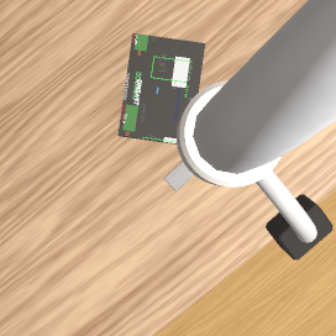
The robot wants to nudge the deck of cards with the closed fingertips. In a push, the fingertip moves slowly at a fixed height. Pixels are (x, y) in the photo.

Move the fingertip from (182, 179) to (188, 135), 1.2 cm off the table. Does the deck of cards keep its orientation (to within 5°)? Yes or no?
No
